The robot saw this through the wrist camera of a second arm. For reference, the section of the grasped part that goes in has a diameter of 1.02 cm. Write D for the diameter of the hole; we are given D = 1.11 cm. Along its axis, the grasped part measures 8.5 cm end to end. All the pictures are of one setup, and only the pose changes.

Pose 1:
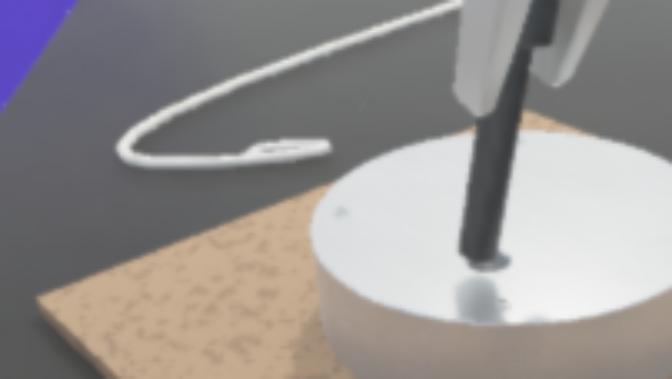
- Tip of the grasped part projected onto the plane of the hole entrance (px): [477, 276]

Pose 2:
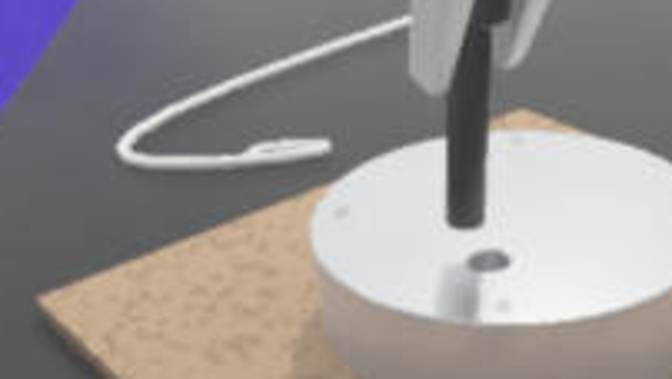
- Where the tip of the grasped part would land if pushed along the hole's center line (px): [466, 255]

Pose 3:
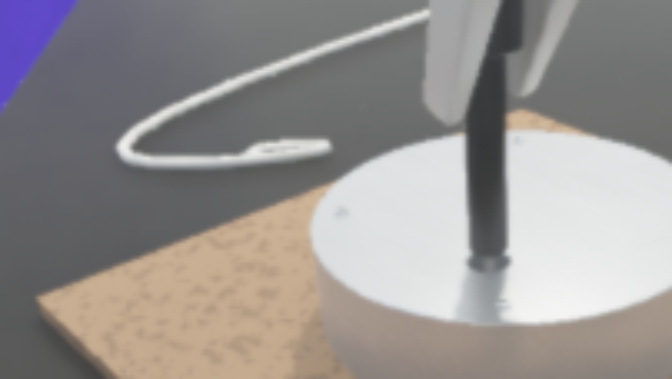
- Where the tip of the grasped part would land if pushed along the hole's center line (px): [488, 260]
